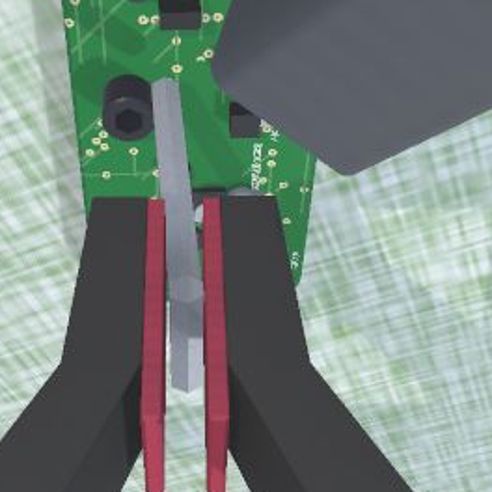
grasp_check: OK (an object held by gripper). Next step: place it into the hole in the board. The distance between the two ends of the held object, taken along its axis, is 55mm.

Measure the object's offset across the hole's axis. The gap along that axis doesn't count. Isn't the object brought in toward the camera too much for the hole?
Yes

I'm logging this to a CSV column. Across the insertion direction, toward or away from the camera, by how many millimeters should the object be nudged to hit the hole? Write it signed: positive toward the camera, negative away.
-7.2

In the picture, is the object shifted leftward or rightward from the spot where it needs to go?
It's shifted rightward.

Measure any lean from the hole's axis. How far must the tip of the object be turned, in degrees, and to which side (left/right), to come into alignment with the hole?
2 degrees, right

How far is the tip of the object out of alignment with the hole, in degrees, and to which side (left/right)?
2 degrees, left

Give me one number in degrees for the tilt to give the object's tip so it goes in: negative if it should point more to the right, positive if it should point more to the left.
-2°
